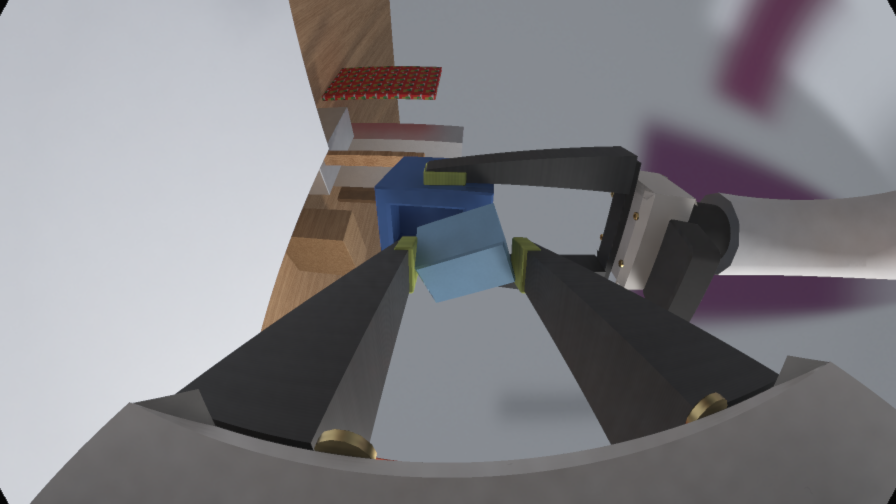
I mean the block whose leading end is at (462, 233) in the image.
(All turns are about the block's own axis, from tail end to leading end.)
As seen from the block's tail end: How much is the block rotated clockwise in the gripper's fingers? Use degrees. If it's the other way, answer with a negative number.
-21.1

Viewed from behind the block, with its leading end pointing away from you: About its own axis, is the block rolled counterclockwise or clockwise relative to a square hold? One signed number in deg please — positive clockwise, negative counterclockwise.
-21.1
